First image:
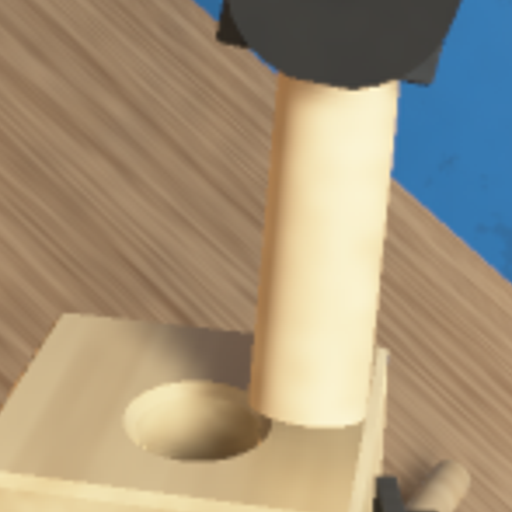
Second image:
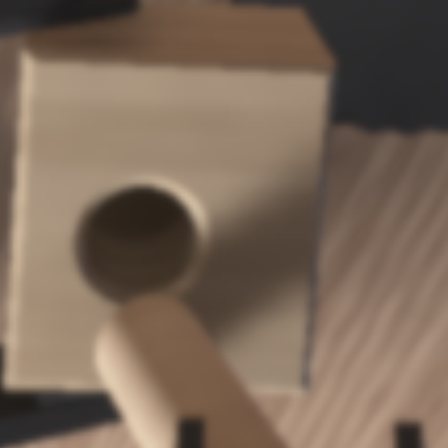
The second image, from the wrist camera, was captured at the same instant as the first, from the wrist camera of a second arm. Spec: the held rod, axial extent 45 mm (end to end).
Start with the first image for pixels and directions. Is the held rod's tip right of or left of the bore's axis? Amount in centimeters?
Right, 0.86 cm
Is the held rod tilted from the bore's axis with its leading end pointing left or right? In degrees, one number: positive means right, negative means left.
-3.9
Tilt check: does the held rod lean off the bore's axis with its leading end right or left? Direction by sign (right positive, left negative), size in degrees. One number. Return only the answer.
-3.9
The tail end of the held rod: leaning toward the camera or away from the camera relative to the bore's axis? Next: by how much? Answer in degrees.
Away, 12.9°
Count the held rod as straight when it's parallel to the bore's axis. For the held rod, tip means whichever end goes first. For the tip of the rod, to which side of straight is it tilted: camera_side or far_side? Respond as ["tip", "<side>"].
["tip", "camera_side"]
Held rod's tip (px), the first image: [307, 406]
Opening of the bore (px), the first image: [197, 419]
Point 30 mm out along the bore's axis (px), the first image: [199, 59]
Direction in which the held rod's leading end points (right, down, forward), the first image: [-0.08, 0.99, 0.11]
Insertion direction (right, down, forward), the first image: [0.00, 0.95, 0.32]
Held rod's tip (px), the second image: [148, 345]
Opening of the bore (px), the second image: [142, 243]
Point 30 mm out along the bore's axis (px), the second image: [161, 395]
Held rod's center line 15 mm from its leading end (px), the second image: [200, 428]
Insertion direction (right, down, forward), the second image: [-0.12, -0.16, 0.98]
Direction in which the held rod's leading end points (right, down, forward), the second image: [-0.34, -0.20, 0.92]
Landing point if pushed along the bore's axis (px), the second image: [147, 337]
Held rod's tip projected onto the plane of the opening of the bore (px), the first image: [306, 425]
